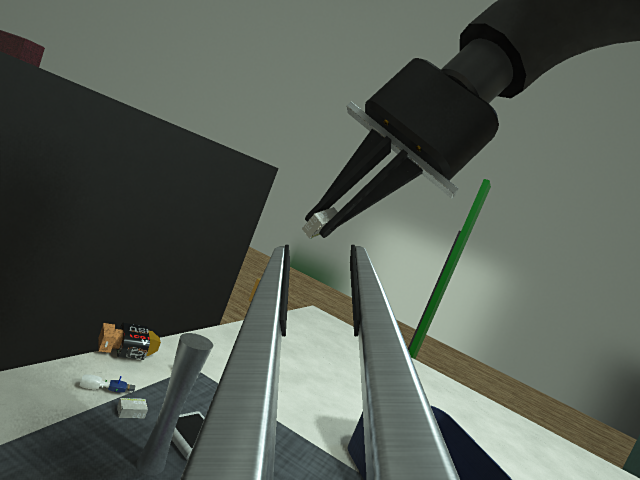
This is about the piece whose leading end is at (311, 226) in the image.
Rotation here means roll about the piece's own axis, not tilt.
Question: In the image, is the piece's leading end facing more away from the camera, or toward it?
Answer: toward
